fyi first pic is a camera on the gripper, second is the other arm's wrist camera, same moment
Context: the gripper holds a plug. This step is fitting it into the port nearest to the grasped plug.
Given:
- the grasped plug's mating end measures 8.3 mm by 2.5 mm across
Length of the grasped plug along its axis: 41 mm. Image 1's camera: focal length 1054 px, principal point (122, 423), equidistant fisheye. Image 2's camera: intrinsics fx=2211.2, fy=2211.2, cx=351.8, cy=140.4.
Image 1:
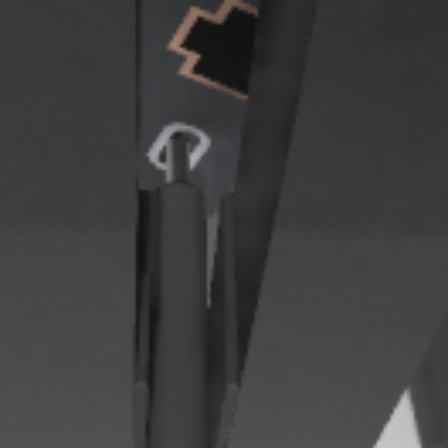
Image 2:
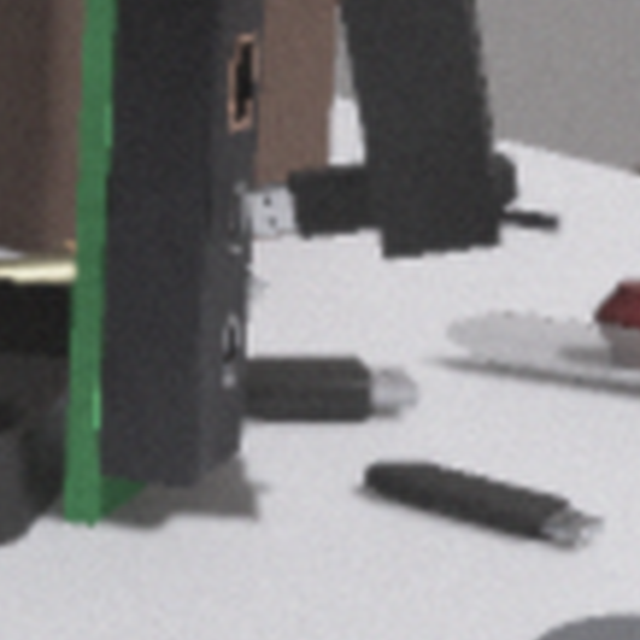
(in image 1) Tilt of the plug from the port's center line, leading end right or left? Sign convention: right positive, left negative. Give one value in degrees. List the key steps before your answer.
Leading end at (177, 159)
30 mm back along its center line: (176, 409)
If it were straight, that would be at (100, 413)
The difference has a component of 70.3 px right
At about 10.28 px/mm, that's 70.3 / 10.28 = 6.8 mm
Its back end leans asin(6.8 / 30) = 13° that way, so its leading end points left
=> -13
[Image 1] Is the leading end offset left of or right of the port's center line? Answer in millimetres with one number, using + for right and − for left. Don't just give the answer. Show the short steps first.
Leading end at (177, 159), port at (178, 148)
Gap along the axis ≈ 1.9 mm
Pushed straight in, it lands at (181, 144)
Its miss has a component of 1.8 px right
Scale that way ≈ 9.07 px/mm
Offset = 1.8 / 9.07 = 0.2 mm
=> 0.2
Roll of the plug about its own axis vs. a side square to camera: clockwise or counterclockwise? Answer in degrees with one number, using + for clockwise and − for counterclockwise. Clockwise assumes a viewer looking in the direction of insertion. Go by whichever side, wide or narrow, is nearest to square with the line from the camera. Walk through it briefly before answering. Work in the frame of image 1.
Across its leading end, its midline runs from (165, 158) to (188, 159)
Square to the camera, that would run from (165, 159) to (188, 159)
So it's rolled about 2° clockwise
=> 2
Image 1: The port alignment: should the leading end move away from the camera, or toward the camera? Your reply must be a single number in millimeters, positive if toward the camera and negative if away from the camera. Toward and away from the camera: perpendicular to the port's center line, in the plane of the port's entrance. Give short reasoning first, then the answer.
Image 1: leading end at (177, 159), port at (178, 148)
Image 2: leading end at (249, 211), port at (237, 217)
Let g be the gap along the axis, d the offset away from image 1's camera, and s the offset to the right in image 1
s ≈ 0.2 mm
In image 1 it looks 1.1 mm out along the axis: 0.86 g + 0.5 d = 1.1
In image 2 it looks -1.1 mm across the axis (down is positive): 0.93 d - 0.36 s = -1.1
Solving: g = 1.9 mm, d = -1.1 mm
=> -1.1
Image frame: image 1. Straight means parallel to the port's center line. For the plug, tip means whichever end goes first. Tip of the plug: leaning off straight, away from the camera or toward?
Away
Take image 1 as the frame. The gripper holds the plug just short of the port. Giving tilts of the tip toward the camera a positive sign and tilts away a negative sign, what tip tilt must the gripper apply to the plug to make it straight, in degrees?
+9°
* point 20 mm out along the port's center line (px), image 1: (129, 308)
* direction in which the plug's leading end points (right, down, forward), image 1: [0.03, -0.92, 0.40]
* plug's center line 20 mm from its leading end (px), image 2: (378, 195)
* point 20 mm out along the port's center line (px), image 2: (361, 231)
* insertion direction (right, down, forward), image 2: [-0.96, -0.10, 0.27]
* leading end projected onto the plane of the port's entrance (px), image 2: (237, 210)
